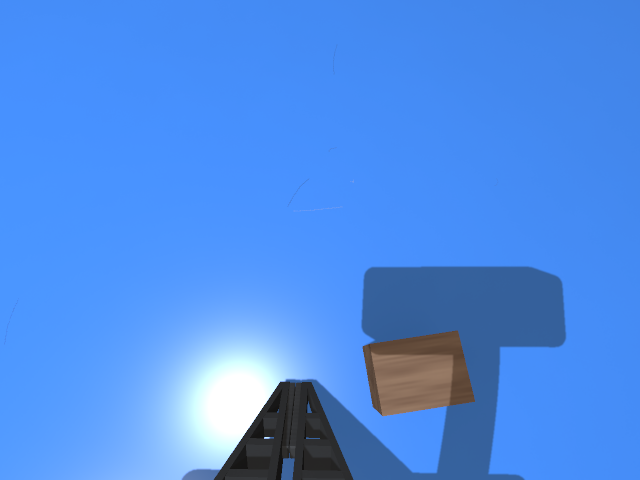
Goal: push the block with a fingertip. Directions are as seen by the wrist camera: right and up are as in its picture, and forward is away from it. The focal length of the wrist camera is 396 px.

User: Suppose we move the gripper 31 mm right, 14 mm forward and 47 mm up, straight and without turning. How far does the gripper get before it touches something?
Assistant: About 25 mm
